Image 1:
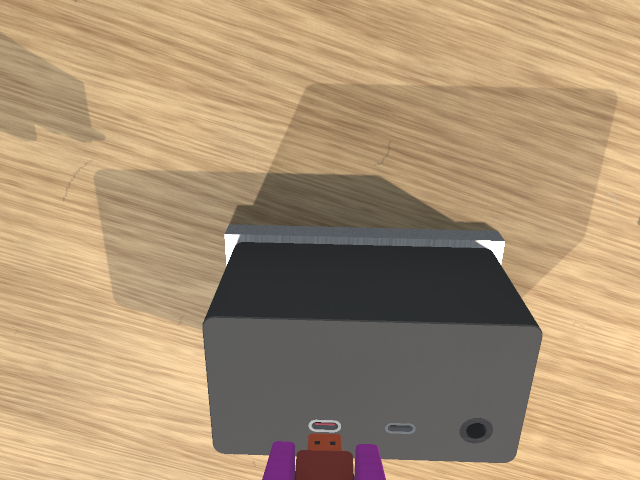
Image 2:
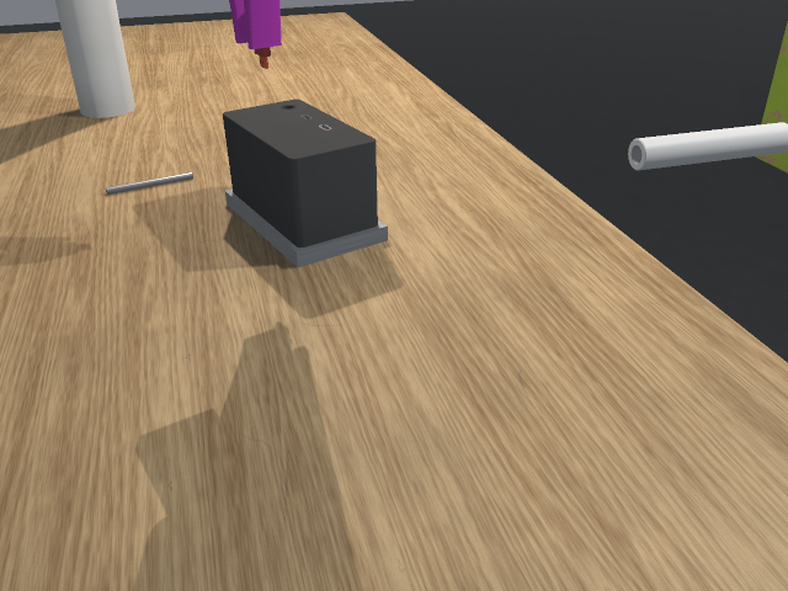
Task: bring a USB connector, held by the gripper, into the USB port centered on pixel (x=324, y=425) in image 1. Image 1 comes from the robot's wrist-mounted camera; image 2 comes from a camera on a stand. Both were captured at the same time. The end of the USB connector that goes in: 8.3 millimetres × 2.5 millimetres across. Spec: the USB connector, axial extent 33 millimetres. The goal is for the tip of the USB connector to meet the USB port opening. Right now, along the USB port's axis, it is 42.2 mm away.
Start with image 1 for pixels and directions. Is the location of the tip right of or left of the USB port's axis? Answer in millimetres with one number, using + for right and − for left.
0.1
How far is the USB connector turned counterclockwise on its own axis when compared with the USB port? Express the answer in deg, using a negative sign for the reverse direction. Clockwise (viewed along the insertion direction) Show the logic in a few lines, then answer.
Across its tip, its midline runs from (308, 436) to (341, 437)
Matched to the USB port, that would run from (308, 436) to (341, 437)
So it's rolled about 0°
Final answer: 0
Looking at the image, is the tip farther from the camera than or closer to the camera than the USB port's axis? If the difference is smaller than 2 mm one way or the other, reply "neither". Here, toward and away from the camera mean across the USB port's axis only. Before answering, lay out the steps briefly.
Image 1: tip at (324, 437), USB port at (324, 425)
Image 2: tip at (264, 67), USB port at (325, 127)
Let g be the gap along the axis, d the offset away from image 1's camera, and s the offset to the right in image 1
s ≈ 0.1 mm
In image 1 it looks 2.5 mm out along the axis: 0.69 g + 0.73 d = 2.5
In image 2 it looks -32.5 mm across the axis (right is positive): 0.89 d - 0.46 s = -32.5
Solving: g = 42.2 mm, d = -36.5 mm
Final answer: closer
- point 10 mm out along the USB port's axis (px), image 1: (324, 448)
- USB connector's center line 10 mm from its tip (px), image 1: (324, 468)
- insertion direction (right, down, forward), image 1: [0.03, -0.41, 0.91]
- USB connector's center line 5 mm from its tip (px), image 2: (263, 58)
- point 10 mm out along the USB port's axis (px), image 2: (324, 111)
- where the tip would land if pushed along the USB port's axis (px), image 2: (271, 138)
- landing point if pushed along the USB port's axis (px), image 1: (327, 337)
